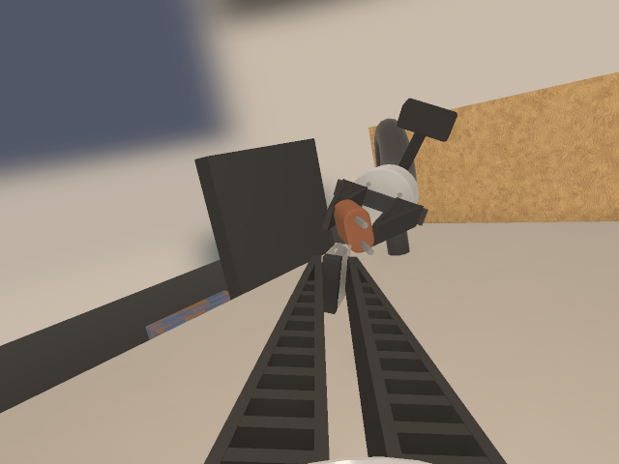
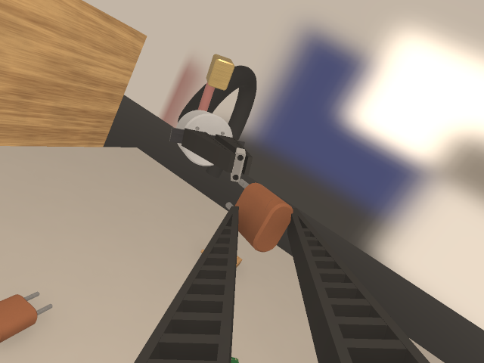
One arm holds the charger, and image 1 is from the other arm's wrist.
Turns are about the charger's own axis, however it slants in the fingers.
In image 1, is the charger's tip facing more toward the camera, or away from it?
Toward
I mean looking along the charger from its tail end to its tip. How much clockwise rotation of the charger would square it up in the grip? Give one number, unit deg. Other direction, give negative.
-32
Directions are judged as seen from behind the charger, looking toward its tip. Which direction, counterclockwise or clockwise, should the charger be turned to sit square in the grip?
Counterclockwise
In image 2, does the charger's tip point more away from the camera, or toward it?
Away
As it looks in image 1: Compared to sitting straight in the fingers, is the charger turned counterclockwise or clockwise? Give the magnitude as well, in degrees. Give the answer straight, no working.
32° counterclockwise
